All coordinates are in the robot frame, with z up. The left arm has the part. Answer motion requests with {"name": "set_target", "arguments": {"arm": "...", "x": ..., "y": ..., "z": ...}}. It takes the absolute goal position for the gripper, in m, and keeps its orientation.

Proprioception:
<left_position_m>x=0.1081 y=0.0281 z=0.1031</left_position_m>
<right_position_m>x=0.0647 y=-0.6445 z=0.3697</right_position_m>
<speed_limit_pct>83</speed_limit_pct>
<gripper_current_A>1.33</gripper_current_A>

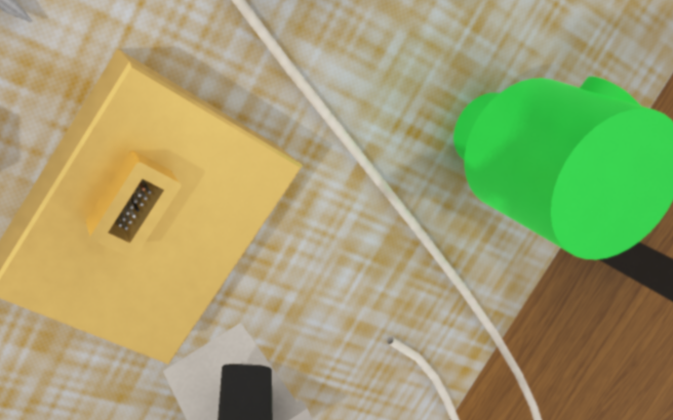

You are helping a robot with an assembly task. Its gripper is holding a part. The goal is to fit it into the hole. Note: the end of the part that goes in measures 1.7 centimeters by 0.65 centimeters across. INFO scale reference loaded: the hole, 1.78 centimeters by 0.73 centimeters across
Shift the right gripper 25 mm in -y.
{"name": "set_target", "arguments": {"arm": "right", "x": 0.0647, "y": -0.6695, "z": 0.3697}}
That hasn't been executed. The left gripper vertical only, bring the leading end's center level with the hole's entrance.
{"name": "set_target", "arguments": {"arm": "left", "x": 0.1081, "y": 0.0281, "z": 0.0426}}
